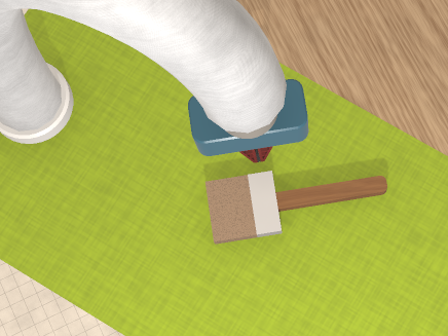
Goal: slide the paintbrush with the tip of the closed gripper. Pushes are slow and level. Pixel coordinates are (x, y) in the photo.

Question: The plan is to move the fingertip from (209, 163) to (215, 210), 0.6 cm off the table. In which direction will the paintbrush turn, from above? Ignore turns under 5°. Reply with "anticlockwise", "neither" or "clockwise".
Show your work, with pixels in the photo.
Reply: In the photo, it goes mostly down.
The center of mass is at (274, 202).
The push's line passes left of the center of mass.
Pushing down, left of the center of mass, turns it counterclockwise.
Answer: anticlockwise
